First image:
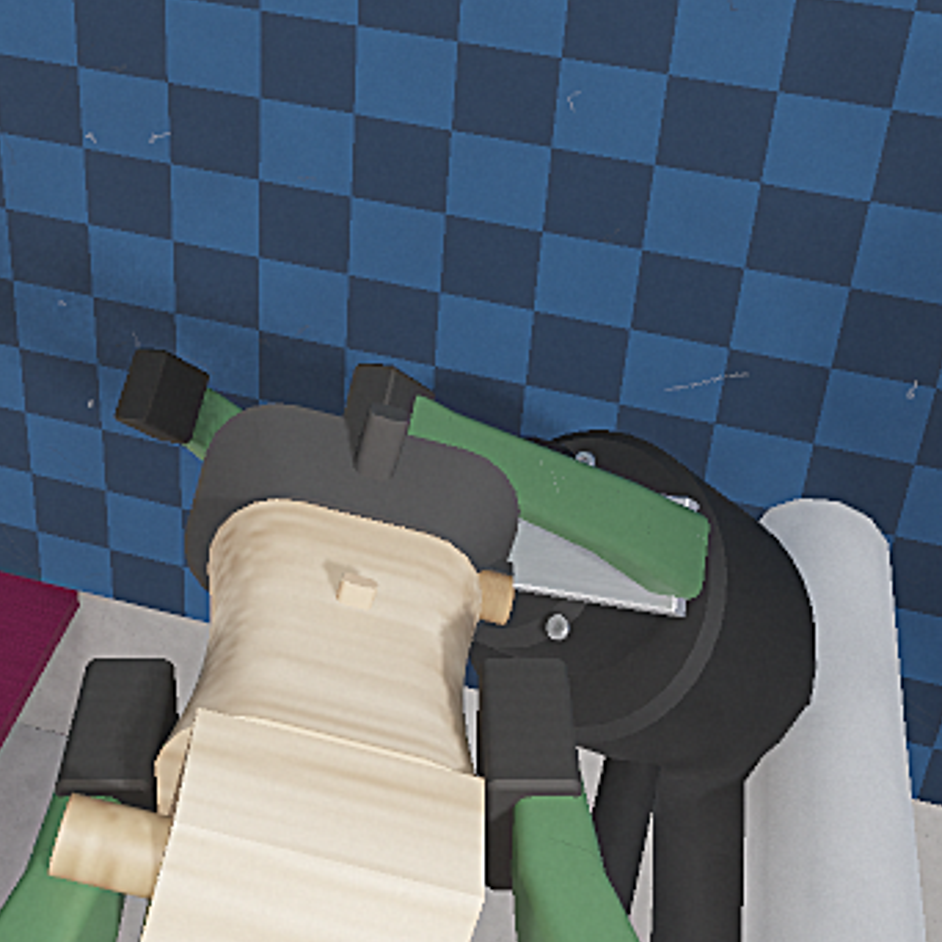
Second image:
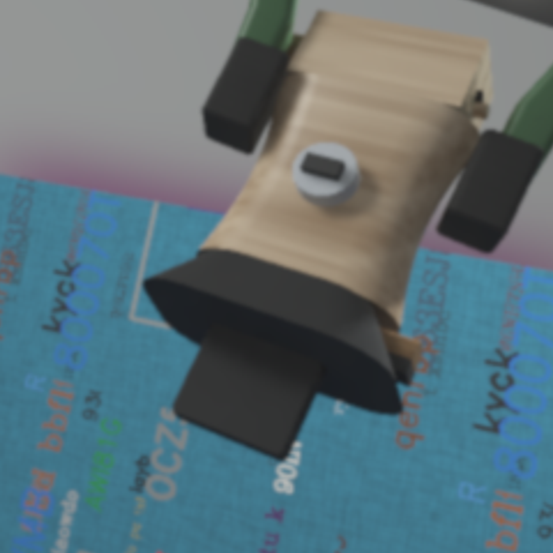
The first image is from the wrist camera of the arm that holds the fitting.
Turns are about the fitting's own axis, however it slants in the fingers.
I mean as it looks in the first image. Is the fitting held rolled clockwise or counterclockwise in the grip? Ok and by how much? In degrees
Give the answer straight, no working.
clockwise, 15.0 degrees
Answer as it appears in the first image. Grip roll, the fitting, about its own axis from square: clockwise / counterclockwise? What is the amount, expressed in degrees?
clockwise, 15.0 degrees
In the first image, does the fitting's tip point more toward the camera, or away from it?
away
